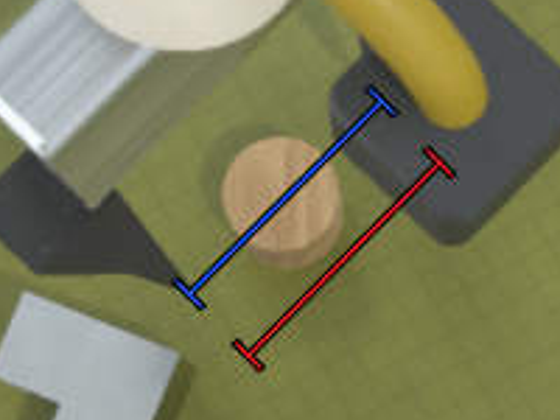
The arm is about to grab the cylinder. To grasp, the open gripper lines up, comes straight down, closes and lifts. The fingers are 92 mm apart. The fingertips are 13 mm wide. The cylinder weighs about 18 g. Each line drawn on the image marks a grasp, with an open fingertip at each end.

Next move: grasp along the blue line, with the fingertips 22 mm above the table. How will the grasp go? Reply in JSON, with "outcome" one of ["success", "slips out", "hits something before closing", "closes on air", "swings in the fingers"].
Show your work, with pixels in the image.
Open fingertips: [189, 294] and [381, 101]
Way in: clear.
The fingers overlap it by 3 mm from their tips.
Width at the pads: 38 mm
Once gripped, the pads press on it head-on.
Weight: about 18 g
Center of mass: [284, 204], 1 mm horizontally from the middle of where it's gripped
The pads can hold that.
Answer: {"outcome": "success"}
